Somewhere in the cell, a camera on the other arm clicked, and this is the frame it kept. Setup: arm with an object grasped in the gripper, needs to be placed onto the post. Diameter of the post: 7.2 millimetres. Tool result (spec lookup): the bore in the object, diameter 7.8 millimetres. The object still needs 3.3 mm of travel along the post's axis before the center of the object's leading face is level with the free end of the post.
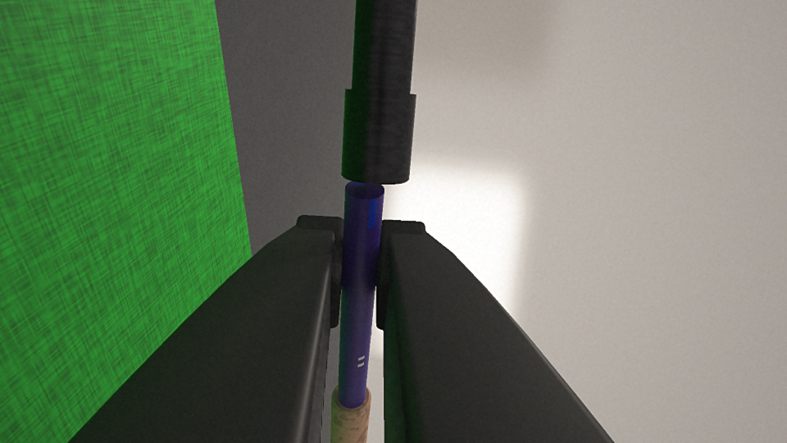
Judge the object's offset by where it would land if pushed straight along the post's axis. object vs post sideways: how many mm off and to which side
1.7 mm, right
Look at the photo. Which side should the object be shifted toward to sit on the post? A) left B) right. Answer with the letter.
A
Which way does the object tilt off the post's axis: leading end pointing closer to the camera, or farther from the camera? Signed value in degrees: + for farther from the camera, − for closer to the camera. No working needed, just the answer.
-20
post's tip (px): [364, 188]
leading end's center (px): [375, 178]
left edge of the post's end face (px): [345, 187]
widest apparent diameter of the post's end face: 40 px
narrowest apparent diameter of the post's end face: 20 px
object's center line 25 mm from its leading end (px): [385, 24]
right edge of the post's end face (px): [384, 190]
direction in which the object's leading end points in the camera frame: [-0.08, 0.96, 0.26]
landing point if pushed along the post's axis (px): [374, 194]
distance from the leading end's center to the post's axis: 2.4 mm
